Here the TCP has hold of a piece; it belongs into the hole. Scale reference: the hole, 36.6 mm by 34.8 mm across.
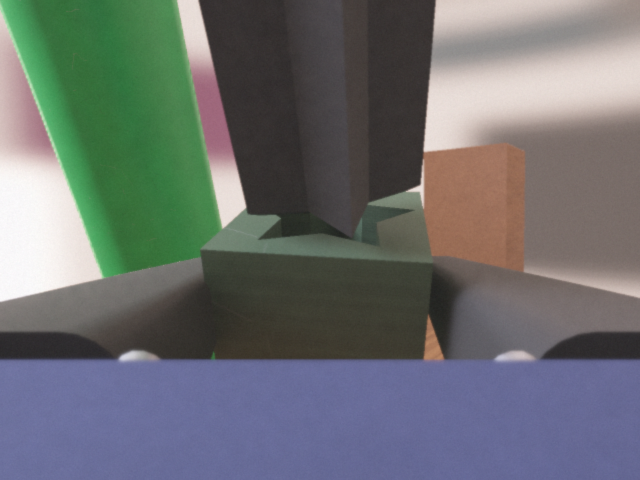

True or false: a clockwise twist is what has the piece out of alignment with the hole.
True

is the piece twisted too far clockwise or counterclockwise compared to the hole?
clockwise

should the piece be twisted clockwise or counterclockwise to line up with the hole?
counterclockwise

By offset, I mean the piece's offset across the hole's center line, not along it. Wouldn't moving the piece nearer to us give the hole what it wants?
No

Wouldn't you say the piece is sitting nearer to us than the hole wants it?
Yes

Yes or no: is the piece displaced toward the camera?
Yes

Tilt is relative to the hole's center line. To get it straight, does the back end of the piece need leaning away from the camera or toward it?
Away from the camera

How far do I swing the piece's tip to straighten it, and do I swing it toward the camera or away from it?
16°, toward the camera

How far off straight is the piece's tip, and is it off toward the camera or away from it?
16°, away from the camera

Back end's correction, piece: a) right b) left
a

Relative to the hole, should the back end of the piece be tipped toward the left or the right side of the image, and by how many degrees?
Toward the right side, 3 degrees

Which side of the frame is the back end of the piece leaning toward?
Left
